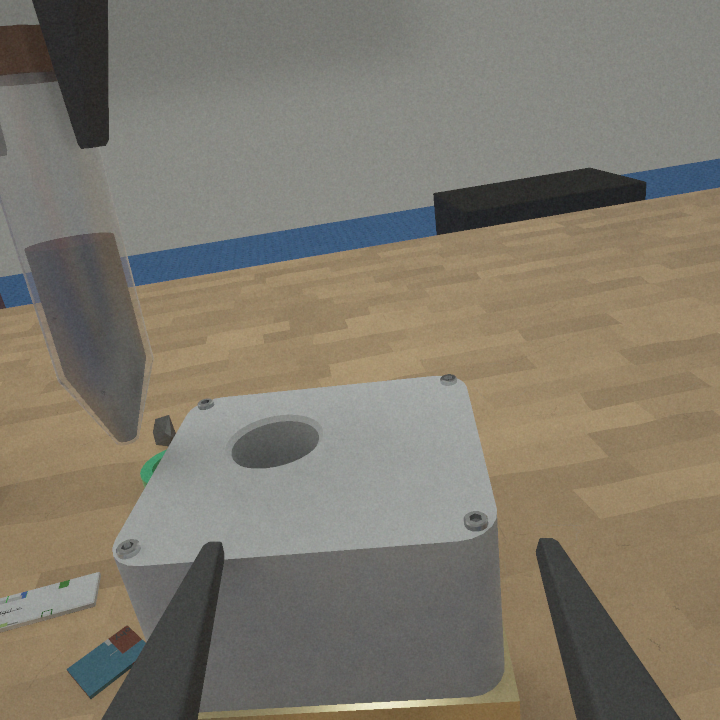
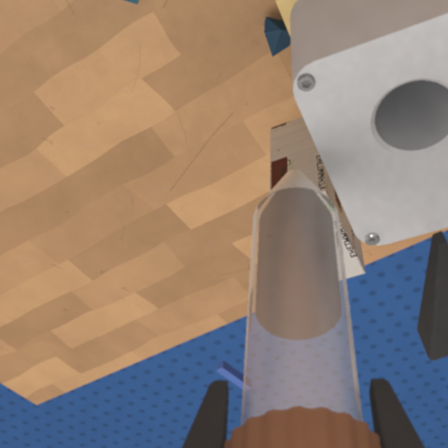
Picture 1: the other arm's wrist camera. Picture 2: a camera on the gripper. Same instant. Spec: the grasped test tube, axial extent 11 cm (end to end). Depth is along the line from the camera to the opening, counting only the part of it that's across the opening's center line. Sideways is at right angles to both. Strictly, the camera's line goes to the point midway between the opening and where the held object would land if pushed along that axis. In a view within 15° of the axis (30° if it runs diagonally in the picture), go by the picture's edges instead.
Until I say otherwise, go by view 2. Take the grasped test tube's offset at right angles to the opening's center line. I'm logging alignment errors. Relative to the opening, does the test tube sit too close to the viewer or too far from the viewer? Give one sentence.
It sits too far from the viewer.
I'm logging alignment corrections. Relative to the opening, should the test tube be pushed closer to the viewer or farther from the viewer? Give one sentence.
It should be pushed closer to the viewer.
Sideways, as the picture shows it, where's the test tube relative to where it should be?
Too far left
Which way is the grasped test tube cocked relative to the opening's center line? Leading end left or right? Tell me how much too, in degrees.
0 deg
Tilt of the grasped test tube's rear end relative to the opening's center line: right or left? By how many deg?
0 deg
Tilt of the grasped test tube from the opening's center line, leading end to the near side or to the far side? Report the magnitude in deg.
Far side, 3 deg
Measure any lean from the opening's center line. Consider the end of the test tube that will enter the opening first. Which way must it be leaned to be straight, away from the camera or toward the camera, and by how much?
Toward the camera, 3°
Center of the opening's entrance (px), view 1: (274, 439)
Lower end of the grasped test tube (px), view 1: (127, 439)
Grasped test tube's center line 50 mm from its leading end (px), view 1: (81, 279)
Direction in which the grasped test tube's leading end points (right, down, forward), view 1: [0.11, 0.92, 0.37]
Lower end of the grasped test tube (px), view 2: (294, 177)
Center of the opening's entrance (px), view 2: (417, 119)
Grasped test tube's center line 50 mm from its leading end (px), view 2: (297, 282)
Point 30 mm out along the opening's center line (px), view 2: (434, 176)
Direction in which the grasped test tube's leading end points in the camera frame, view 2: [0.00, -0.61, 0.79]
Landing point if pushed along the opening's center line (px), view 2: (294, 166)
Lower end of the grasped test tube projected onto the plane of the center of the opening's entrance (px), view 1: (133, 457)
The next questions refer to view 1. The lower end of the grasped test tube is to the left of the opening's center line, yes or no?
Yes
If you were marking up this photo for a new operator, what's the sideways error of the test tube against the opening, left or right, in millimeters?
Left, 41.4 mm
